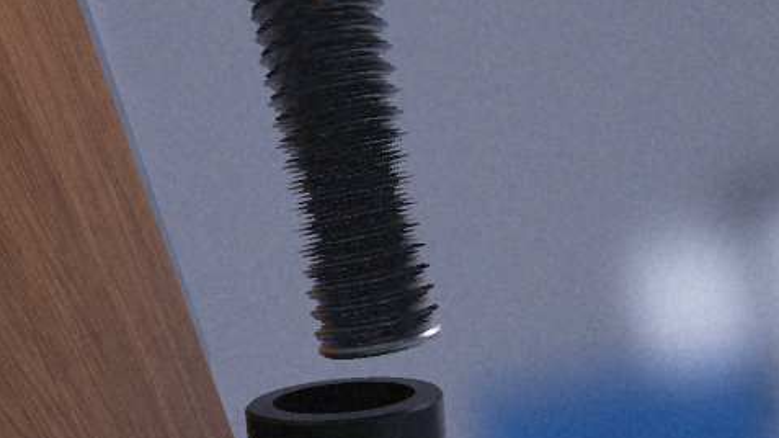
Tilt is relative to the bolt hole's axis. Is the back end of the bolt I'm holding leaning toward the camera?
Yes.

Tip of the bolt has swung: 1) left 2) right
2

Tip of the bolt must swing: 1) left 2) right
1

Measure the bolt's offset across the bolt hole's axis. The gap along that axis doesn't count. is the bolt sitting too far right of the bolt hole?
yes

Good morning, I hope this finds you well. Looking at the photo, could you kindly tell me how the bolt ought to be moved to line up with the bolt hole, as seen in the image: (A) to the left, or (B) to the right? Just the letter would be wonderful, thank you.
A
